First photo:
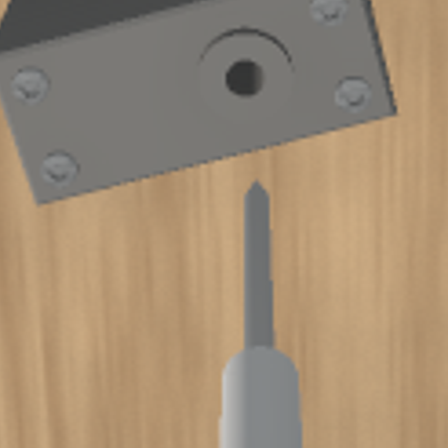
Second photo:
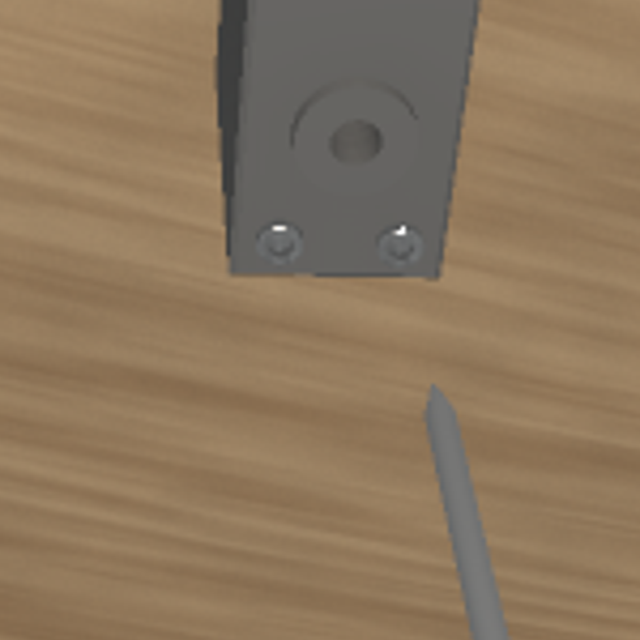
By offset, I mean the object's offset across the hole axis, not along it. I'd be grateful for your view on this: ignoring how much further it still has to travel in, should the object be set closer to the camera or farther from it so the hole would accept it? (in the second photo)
closer
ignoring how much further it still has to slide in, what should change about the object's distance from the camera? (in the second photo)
make it closer
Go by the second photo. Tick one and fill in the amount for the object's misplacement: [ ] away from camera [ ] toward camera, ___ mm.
Away from camera, 3.1 mm
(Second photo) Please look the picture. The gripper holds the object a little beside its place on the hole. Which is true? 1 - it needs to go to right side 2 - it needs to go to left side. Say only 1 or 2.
2
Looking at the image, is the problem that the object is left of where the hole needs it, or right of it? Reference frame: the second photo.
It's right of it.
